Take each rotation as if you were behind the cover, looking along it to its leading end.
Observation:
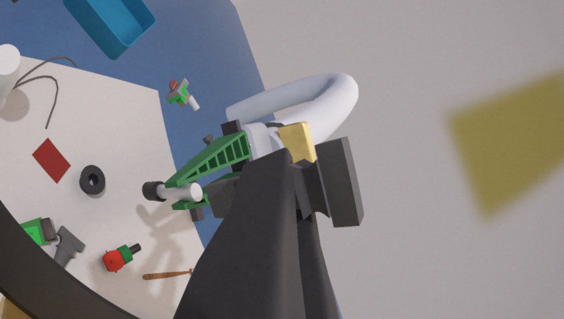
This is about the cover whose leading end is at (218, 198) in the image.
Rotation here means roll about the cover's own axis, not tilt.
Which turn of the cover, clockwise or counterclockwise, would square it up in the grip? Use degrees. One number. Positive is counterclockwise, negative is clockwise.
29.7
